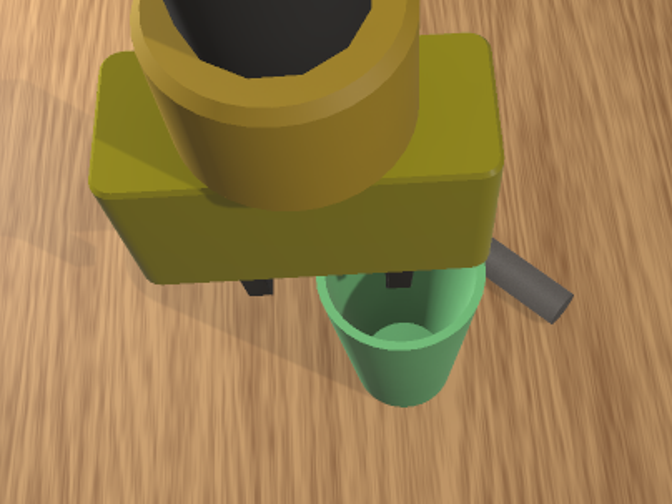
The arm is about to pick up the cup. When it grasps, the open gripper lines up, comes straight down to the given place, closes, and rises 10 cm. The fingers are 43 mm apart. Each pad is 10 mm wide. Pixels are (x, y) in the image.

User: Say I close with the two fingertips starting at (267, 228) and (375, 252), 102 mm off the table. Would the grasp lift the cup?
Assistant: No
